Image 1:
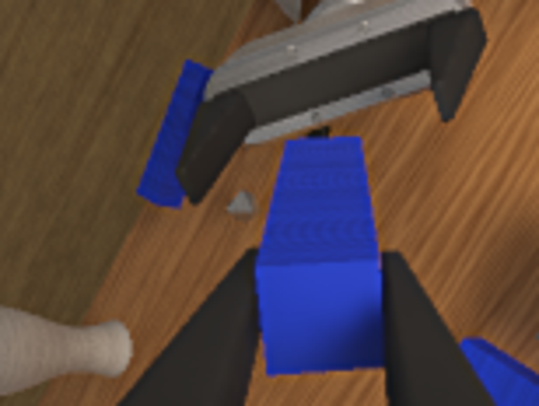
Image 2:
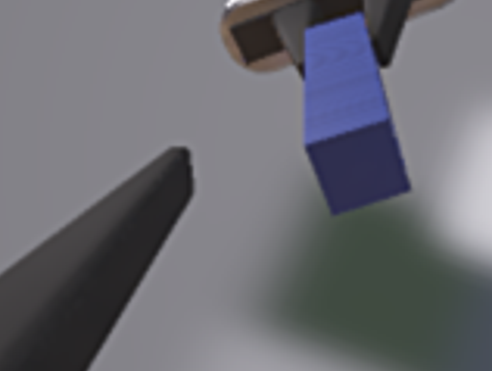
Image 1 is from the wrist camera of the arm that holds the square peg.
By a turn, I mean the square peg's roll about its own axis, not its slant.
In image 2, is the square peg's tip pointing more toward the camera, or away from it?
Toward
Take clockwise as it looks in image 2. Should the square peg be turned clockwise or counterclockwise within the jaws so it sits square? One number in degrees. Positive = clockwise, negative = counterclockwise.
-4
